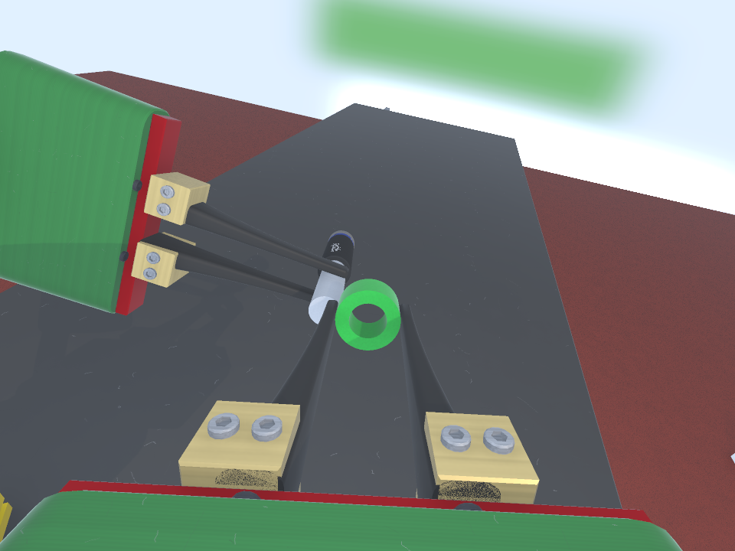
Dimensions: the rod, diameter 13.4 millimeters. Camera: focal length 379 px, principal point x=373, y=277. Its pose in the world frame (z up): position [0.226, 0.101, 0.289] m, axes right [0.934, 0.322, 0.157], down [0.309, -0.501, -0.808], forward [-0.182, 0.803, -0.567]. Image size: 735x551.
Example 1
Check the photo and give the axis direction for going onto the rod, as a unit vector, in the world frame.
[-0.29, 0.91, -0.28]
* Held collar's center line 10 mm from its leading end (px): x=368, y=317
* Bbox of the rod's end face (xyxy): [308, 296, 340, 325]
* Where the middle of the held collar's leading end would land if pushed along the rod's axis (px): x=368, y=305
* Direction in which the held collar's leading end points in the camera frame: [0.01, -0.32, 0.95]

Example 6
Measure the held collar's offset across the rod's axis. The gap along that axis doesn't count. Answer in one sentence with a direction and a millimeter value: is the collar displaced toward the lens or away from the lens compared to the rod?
It is displaced 5 mm toward the lens.

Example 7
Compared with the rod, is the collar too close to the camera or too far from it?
Too close

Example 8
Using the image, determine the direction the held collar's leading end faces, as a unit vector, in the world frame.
[-0.26, 0.92, -0.28]

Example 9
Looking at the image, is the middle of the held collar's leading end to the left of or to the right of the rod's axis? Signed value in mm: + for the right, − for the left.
18

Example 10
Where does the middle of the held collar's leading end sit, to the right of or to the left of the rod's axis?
Right

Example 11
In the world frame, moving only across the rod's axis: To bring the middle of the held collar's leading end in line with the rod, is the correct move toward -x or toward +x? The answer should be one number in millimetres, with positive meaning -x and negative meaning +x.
17
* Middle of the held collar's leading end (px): x=368, y=307
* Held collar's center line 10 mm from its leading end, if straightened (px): x=368, y=317
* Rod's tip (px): x=324, y=311

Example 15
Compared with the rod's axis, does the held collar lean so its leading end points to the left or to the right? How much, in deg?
Right, 2°
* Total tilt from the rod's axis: 2°
